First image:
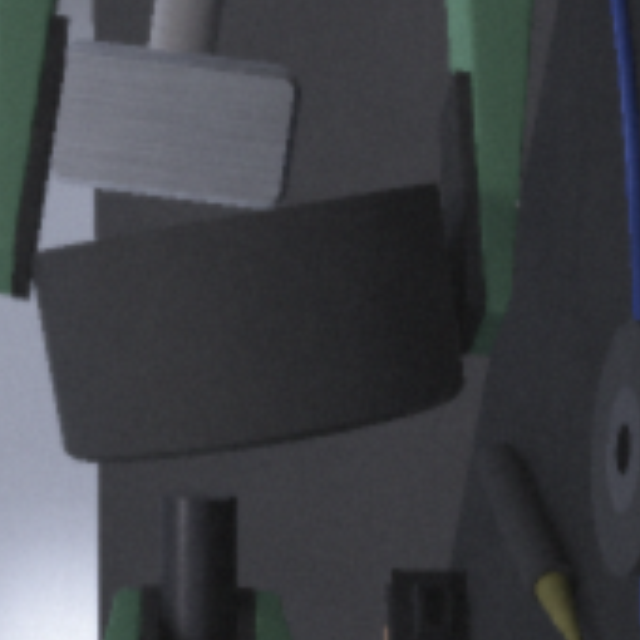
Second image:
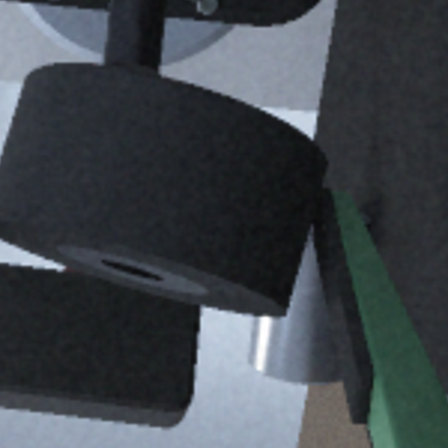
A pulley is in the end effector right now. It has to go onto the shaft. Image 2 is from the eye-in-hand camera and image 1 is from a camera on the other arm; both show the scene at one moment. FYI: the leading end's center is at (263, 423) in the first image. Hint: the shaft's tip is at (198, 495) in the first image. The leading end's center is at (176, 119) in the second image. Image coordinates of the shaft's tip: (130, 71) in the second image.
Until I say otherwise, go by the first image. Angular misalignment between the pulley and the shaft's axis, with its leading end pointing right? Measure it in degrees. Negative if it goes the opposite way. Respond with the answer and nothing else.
+10
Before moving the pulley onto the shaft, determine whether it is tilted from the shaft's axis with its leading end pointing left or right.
Right
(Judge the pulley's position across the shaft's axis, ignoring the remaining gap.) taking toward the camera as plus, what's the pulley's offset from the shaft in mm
-4.1 mm
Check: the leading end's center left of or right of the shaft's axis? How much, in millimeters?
Right, 6.3 mm
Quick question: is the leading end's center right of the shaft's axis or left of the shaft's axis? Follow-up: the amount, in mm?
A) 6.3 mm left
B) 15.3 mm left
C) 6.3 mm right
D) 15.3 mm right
C
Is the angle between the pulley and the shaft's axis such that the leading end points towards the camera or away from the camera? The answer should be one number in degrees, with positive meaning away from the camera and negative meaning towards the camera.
+2
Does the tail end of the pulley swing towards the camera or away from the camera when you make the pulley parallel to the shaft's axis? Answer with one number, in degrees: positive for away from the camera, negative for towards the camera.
+2
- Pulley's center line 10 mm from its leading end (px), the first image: (247, 321)
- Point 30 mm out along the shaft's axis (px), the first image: (200, 175)
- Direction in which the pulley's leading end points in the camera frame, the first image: [0.17, 0.97, 0.19]
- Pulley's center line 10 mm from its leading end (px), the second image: (154, 194)
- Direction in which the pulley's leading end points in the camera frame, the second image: [0.28, -0.95, 0.15]
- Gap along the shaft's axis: 6.6 mm
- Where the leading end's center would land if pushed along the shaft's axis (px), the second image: (182, 69)
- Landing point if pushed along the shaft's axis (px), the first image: (262, 491)
